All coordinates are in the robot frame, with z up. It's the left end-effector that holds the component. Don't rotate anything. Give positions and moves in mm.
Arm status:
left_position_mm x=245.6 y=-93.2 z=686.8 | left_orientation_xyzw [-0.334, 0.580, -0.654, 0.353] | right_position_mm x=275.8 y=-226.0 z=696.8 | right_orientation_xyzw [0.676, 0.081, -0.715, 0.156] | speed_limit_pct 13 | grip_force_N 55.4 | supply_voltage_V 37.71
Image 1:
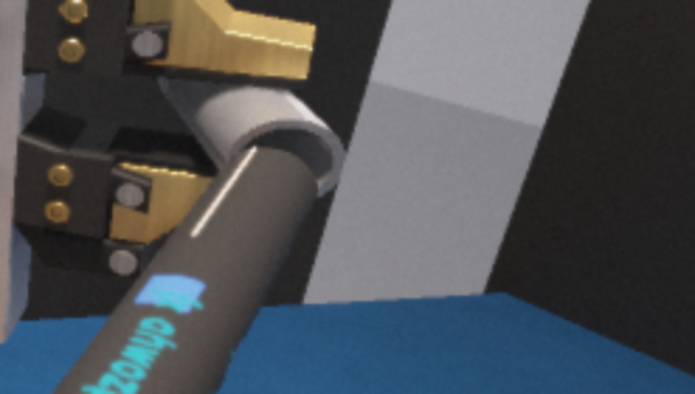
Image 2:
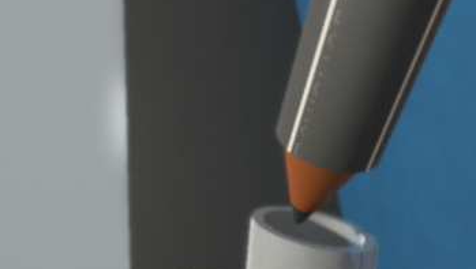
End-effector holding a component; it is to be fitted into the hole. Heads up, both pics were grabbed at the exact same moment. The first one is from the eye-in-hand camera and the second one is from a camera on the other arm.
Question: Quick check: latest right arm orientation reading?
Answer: [0.676, 0.081, -0.715, 0.156]
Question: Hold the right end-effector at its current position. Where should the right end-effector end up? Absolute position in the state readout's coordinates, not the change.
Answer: x=275.8 y=-226.0 z=696.8
